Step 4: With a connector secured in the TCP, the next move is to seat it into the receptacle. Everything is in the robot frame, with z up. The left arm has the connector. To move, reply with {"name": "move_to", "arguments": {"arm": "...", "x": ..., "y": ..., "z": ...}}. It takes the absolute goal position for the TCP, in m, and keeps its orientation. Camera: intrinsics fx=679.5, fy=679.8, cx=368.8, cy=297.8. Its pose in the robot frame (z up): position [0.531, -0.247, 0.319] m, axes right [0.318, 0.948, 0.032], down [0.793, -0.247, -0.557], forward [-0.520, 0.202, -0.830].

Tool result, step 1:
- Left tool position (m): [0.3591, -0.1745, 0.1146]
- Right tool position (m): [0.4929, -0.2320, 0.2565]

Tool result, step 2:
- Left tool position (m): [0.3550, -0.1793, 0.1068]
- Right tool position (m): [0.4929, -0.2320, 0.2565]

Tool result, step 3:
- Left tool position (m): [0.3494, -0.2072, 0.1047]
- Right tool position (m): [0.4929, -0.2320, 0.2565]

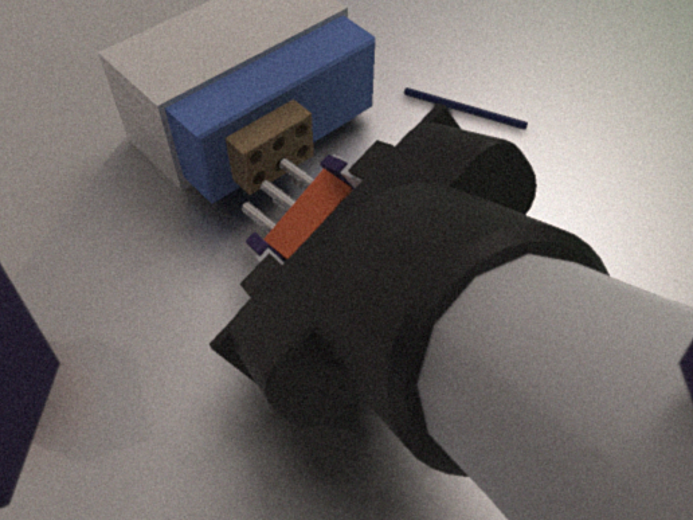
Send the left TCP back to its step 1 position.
{"name": "move_to", "arguments": {"arm": "left", "x": 0.3591, "y": -0.1745, "z": 0.1146}}

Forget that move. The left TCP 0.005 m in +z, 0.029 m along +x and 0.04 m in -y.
{"name": "move_to", "arguments": {"arm": "left", "x": 0.3784, "y": -0.2472, "z": 0.1097}}
